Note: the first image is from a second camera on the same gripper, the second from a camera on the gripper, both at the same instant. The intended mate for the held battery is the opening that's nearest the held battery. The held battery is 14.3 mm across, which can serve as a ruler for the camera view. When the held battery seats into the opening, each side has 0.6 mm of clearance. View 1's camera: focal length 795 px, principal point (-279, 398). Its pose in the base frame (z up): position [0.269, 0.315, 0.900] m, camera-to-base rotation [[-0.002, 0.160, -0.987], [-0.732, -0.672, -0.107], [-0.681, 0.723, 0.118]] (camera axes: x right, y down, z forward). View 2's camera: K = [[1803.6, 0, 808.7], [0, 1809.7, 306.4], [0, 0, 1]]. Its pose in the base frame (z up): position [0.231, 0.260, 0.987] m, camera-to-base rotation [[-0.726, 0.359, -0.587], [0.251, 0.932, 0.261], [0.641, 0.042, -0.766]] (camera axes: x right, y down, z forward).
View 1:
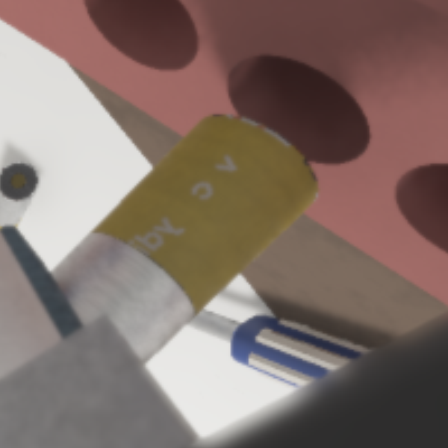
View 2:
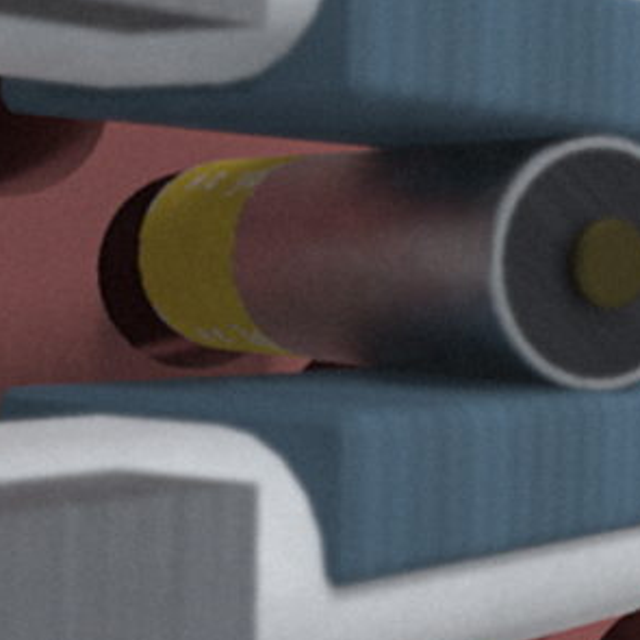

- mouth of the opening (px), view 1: (294, 111)
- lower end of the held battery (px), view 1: (256, 159)
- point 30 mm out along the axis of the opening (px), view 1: (84, 320)
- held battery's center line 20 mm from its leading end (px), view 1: (117, 297)
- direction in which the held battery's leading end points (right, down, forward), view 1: [0.68, -0.72, -0.14]
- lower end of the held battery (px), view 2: (230, 254)
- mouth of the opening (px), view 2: (197, 270)
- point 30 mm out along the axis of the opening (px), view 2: (371, 282)
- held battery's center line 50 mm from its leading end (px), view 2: (603, 263)
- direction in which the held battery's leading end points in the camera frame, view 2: [-0.66, -0.03, 0.75]
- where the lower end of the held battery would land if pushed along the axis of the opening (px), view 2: (202, 253)
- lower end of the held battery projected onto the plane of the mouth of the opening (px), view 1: (295, 120)

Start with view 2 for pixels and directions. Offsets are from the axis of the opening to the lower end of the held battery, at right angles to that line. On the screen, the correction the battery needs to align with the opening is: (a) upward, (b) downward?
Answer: (b) downward

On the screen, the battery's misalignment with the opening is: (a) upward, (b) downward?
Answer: (a) upward

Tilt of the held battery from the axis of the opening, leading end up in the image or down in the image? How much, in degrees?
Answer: down, 1 degree

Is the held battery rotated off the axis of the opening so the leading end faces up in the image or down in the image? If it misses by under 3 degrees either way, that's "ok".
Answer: ok

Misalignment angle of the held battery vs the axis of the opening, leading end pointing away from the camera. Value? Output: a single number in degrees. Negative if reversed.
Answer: -1

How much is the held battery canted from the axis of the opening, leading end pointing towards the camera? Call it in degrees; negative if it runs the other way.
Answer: 1

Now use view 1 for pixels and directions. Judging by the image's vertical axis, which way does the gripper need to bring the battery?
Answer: Up

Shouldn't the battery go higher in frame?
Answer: Yes

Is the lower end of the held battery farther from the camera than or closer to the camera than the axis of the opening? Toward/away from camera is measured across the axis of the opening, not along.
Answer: farther

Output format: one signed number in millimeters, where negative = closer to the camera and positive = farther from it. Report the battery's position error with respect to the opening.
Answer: 1
